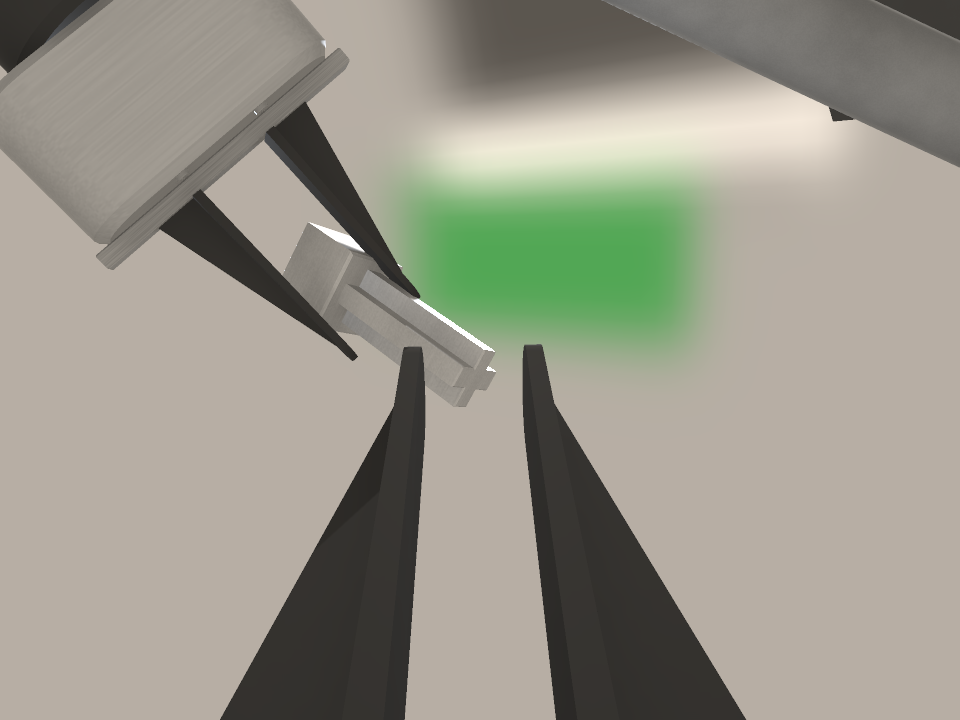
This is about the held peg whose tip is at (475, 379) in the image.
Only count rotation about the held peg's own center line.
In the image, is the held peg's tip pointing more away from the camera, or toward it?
toward
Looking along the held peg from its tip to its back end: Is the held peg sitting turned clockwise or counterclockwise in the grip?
counterclockwise
